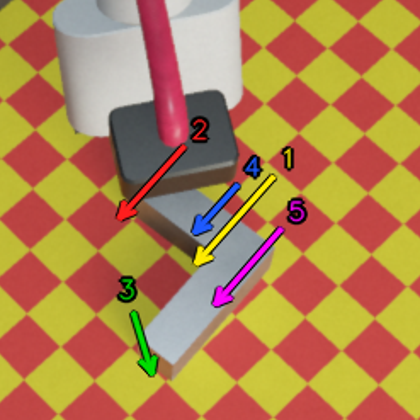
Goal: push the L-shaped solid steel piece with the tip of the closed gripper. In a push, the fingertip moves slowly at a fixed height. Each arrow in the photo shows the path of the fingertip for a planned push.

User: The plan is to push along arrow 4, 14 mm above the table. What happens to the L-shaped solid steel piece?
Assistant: It slides, and turns counterclockwise by about 15° (seen from above).
